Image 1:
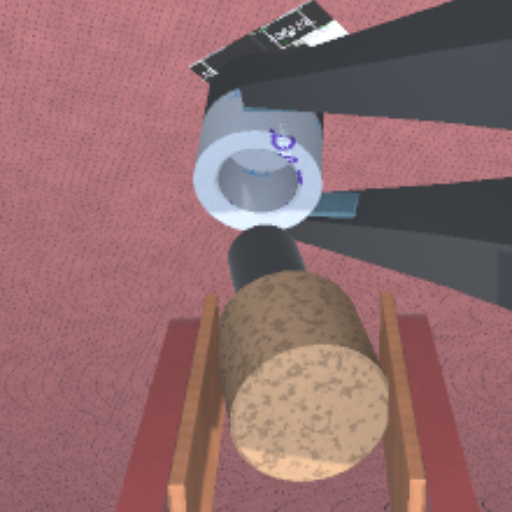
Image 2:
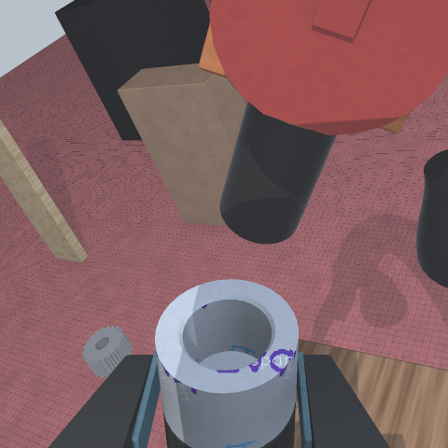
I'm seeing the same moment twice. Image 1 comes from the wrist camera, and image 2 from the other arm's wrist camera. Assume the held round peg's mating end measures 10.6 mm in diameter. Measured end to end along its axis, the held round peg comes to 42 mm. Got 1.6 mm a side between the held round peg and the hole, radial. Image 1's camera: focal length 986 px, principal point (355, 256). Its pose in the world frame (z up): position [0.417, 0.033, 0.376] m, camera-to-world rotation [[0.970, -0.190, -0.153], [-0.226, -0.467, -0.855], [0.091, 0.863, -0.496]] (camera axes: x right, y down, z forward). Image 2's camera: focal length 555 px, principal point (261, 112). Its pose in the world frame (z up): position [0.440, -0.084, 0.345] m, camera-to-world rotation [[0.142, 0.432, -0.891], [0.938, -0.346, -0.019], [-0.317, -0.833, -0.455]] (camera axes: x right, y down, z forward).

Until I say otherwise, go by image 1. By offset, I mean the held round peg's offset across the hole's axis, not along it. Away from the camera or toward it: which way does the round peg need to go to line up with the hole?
away
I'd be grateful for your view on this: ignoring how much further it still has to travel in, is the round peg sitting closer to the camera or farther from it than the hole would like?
closer
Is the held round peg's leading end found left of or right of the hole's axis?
right
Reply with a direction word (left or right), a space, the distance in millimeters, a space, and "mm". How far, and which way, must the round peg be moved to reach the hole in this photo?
left 1.7 mm
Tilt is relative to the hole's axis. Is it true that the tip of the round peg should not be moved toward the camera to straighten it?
No
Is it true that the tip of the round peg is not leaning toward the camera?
Yes
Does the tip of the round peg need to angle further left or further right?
Further right
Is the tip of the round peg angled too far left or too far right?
Too far left
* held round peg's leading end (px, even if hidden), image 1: (262, 252)
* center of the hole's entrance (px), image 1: (257, 183)
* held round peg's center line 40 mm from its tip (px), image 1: (309, 406)
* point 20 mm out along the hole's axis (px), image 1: (250, 262)
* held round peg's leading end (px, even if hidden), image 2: (257, 216)
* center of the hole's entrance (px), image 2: (227, 329)
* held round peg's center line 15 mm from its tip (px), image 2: (286, 133)
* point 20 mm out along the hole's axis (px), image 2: (223, 224)
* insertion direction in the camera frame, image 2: [0.00, 0.90, 0.44]
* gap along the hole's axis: 23.5 mm
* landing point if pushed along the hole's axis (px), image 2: (258, 345)
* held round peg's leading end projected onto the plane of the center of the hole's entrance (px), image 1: (270, 159)
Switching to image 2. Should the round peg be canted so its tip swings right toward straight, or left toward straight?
Right
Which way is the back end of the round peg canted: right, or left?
It's canted right.
